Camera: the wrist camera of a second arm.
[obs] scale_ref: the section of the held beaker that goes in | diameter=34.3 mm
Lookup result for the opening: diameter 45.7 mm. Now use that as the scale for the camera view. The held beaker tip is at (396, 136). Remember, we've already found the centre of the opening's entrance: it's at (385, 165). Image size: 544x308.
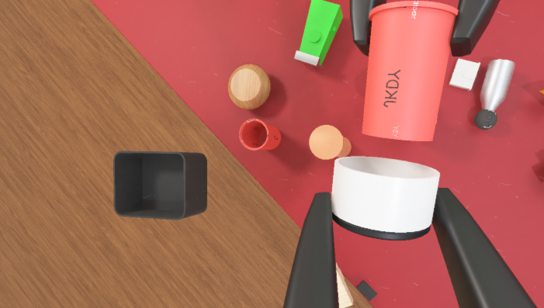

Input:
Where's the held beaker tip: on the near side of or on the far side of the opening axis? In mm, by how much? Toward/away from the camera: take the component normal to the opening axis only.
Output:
Hard to tell from this view: probably between 2 mm to the far side and 14 mm to the far side. A closer look or another angle would help.
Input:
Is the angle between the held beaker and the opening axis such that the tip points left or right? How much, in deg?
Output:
0°
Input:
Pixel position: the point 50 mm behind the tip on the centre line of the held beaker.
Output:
(411, 28)
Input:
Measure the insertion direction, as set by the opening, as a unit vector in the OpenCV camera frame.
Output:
[-0.08, 0.97, 0.22]
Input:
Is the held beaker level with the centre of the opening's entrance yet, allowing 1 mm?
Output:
No
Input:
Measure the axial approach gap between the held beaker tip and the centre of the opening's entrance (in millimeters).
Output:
14 mm
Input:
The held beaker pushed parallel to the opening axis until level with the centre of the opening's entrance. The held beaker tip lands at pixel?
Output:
(392, 163)
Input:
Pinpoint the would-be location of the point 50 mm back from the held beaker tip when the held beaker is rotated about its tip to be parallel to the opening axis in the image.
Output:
(411, 28)
